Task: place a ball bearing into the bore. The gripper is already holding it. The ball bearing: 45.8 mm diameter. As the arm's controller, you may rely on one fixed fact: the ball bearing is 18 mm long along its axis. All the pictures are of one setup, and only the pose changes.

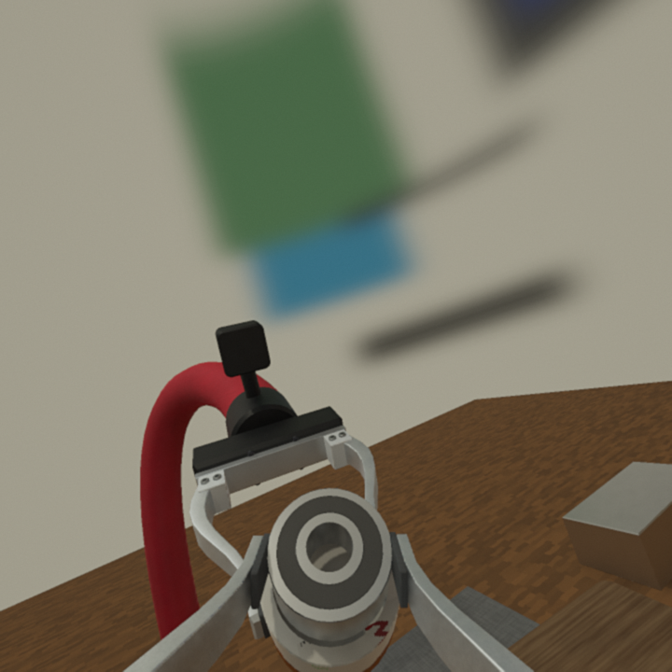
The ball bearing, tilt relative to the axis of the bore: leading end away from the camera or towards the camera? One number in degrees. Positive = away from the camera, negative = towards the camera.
0

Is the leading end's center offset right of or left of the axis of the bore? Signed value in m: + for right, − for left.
0.0003

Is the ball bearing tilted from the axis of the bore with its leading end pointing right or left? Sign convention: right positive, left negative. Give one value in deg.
0

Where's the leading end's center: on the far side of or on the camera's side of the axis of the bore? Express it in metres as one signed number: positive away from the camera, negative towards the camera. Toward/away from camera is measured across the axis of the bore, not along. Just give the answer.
-0.0001

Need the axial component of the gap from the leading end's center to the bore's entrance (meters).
0.0050 m

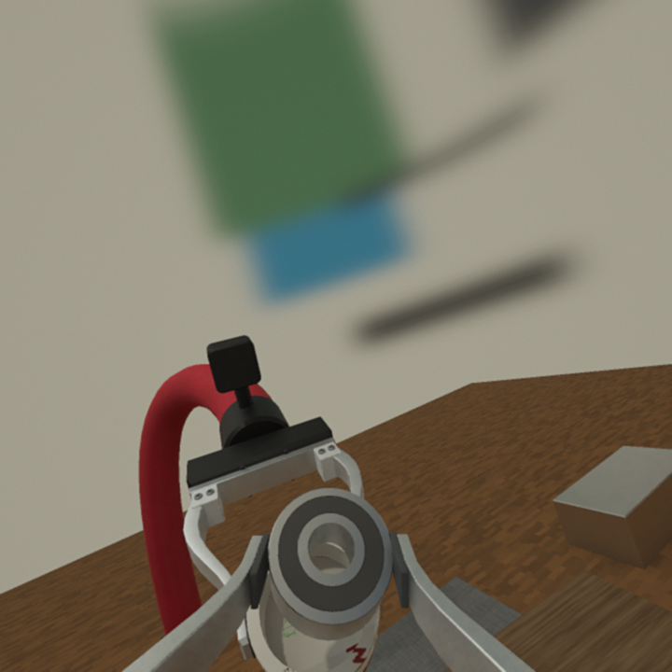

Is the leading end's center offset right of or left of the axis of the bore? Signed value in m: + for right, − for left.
0.0074

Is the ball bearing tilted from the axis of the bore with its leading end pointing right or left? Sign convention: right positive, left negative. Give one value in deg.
-6

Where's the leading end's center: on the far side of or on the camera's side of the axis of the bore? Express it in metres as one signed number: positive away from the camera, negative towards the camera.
0.0030

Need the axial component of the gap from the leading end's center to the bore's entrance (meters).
0.0253 m
